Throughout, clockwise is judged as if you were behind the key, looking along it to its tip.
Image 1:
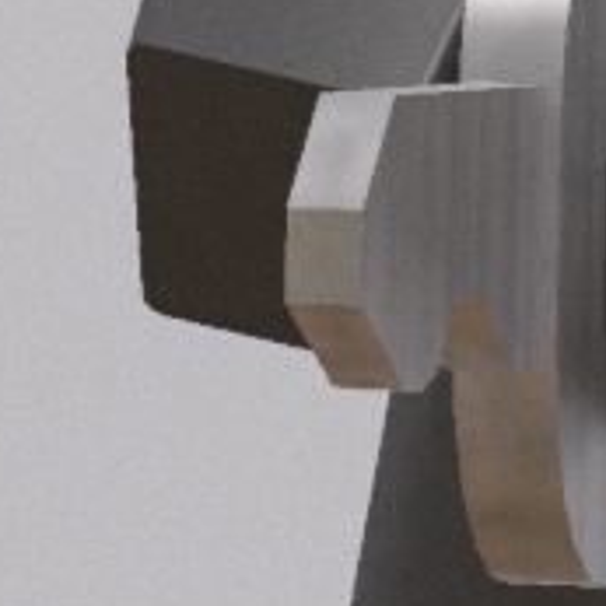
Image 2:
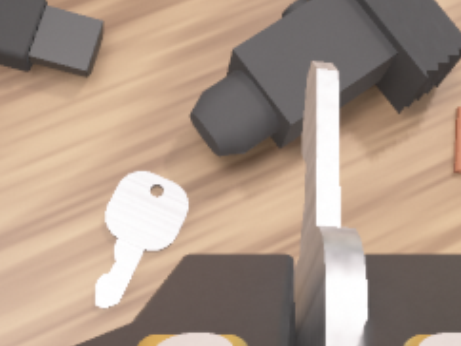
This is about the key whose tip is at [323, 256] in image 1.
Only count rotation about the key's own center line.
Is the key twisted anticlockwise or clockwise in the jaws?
Clockwise
